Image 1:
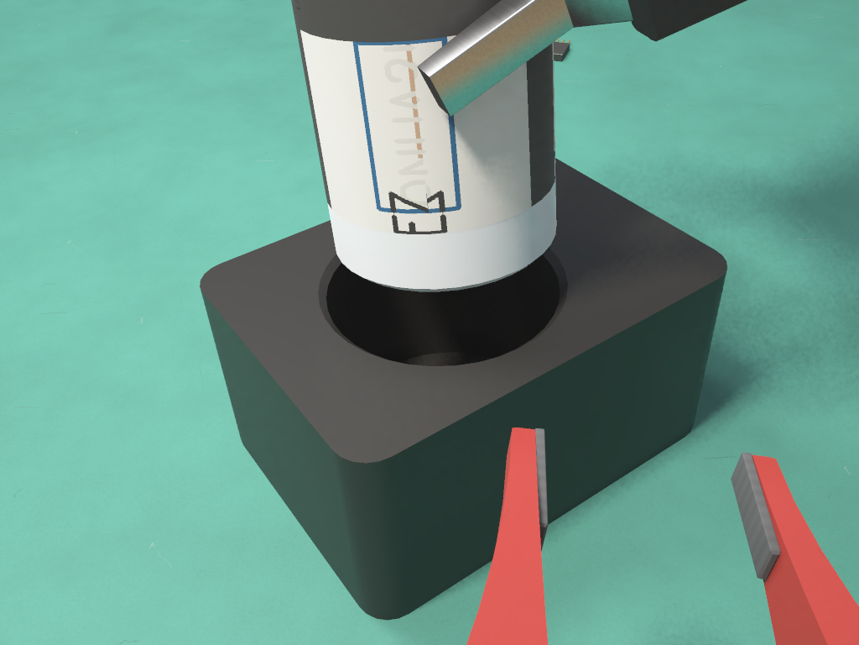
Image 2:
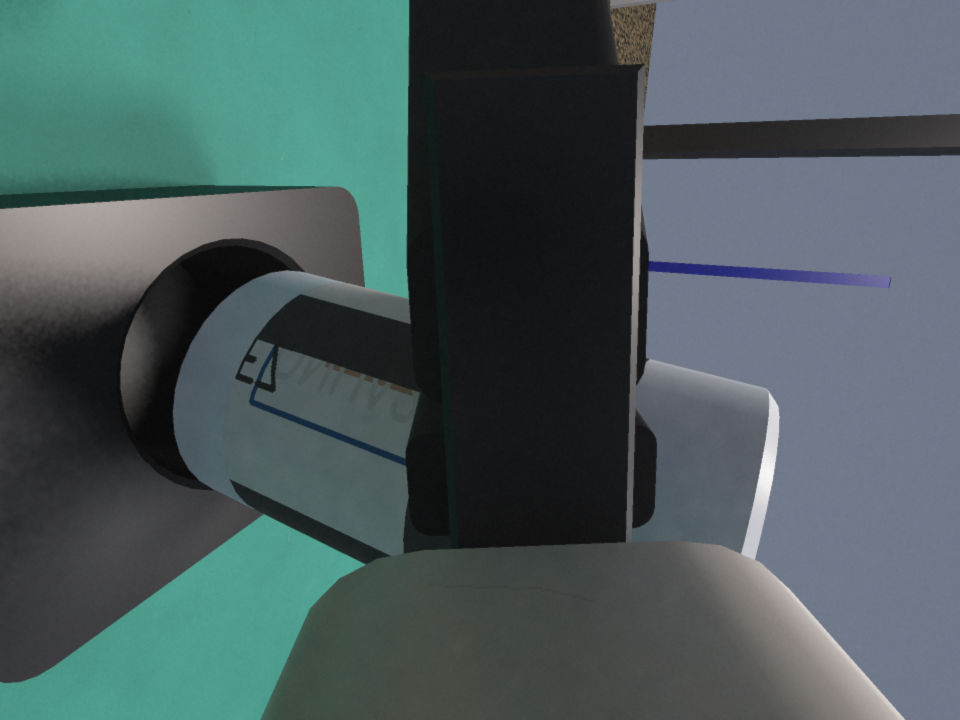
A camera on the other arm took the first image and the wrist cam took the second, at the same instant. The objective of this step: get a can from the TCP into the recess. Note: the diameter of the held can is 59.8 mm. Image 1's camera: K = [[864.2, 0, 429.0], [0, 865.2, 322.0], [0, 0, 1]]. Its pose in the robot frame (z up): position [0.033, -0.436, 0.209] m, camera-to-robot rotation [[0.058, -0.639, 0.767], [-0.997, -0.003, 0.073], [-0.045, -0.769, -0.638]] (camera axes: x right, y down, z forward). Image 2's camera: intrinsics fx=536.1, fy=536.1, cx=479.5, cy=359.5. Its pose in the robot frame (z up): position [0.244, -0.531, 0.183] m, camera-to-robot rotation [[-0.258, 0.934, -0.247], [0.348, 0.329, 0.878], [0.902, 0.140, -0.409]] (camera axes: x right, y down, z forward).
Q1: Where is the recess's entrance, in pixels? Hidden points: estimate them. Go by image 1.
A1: (442, 282)
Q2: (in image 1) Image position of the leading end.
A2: (445, 237)
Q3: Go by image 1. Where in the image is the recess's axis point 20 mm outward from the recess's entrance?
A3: (439, 221)
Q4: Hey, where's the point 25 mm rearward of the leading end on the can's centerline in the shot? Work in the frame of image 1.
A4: (437, 151)
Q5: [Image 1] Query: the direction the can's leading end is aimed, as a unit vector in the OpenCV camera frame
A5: [0.10, 0.83, 0.55]
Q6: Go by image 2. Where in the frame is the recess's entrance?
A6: (245, 365)
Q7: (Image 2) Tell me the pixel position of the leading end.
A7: (273, 381)
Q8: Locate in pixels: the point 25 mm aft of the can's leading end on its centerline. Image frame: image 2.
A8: (348, 408)
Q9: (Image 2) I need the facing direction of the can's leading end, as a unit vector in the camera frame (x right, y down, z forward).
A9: [-0.89, -0.25, 0.38]
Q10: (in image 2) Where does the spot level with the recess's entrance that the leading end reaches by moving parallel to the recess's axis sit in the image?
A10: (238, 374)
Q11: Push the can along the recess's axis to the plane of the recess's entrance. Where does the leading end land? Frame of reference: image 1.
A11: (447, 275)
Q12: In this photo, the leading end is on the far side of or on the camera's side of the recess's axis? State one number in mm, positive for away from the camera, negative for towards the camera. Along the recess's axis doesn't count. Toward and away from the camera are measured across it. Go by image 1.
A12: 2.8
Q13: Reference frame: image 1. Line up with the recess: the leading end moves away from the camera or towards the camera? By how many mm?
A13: 2.8 mm towards
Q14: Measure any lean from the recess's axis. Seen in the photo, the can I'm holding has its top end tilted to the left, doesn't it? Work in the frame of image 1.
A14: Yes
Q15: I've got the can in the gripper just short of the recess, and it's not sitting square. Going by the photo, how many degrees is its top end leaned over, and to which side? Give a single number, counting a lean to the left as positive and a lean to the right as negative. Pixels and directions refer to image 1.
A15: 3°
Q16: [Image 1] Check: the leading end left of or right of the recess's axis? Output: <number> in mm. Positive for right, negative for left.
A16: 1.4
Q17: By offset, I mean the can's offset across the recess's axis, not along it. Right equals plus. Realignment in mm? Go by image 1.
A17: -1.4 mm
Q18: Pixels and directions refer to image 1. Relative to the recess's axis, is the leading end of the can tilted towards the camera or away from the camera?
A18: towards
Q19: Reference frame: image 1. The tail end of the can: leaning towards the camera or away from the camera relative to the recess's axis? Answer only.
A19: away
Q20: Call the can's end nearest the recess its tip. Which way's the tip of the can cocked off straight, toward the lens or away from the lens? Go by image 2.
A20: Toward
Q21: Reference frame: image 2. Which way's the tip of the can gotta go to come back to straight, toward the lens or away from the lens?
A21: Away
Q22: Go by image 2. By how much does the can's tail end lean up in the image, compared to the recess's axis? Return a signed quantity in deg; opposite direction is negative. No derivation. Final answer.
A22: -6
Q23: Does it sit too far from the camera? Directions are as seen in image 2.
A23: No.
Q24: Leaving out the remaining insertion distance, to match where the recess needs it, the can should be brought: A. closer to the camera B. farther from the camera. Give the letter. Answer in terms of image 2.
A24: B
